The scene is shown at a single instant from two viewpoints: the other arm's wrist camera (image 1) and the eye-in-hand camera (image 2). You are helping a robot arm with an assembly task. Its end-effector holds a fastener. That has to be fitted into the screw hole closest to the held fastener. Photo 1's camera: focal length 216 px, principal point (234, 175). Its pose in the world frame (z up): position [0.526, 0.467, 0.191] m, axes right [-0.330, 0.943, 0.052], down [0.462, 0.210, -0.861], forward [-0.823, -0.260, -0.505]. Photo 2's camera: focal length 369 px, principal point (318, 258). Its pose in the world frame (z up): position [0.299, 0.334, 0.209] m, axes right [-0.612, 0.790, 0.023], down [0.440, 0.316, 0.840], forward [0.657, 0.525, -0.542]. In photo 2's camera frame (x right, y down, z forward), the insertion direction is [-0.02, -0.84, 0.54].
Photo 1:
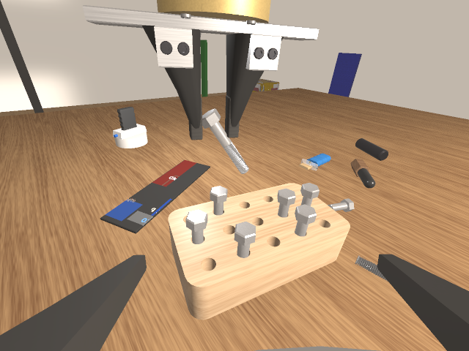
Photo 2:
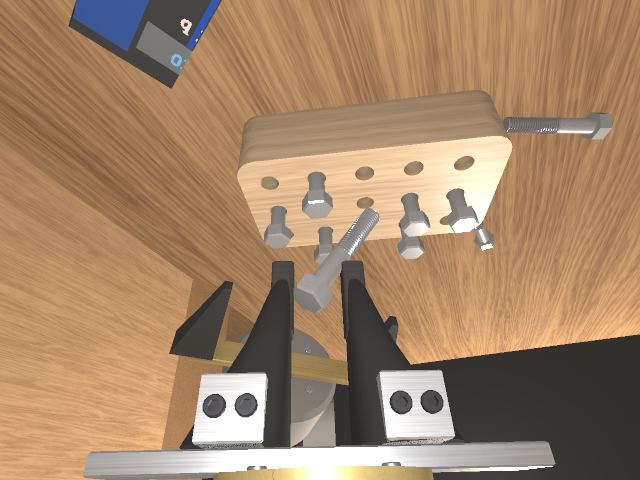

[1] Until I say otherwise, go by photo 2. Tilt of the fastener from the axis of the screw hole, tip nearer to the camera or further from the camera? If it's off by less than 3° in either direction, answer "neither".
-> further

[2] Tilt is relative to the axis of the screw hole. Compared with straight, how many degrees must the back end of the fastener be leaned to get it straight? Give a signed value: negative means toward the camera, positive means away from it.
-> +16°

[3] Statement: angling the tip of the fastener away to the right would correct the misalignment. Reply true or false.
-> false

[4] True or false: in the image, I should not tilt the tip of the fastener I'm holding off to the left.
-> False

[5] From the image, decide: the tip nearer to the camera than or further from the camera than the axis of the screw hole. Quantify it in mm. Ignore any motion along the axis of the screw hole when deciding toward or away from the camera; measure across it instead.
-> nearer, 5.0 mm

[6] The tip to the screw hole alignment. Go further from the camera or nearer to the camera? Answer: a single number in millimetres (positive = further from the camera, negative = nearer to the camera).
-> 5.0

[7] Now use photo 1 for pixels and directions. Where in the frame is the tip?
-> (244, 170)

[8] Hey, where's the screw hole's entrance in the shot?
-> (244, 204)

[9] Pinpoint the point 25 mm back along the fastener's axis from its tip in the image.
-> (228, 146)

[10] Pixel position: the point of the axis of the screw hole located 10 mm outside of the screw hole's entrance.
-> (245, 195)

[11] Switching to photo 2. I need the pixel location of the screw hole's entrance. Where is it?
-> (364, 173)

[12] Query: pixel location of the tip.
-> (371, 215)

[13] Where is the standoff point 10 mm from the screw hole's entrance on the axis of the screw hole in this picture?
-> (366, 188)

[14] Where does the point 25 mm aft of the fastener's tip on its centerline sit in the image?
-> (344, 251)

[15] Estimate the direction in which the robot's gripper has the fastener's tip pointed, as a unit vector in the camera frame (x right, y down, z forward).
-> [0.52, -0.64, 0.57]

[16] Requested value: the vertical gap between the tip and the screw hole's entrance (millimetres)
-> 30.3 mm

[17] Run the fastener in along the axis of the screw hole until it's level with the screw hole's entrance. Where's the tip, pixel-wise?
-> (365, 165)

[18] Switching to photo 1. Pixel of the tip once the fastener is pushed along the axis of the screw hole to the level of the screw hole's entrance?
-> (242, 201)

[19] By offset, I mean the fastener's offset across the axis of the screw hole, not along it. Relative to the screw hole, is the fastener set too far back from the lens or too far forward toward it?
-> Too far back from the lens, 4.5 mm.

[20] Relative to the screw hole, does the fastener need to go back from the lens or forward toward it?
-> Forward toward the lens, 4.5 mm.
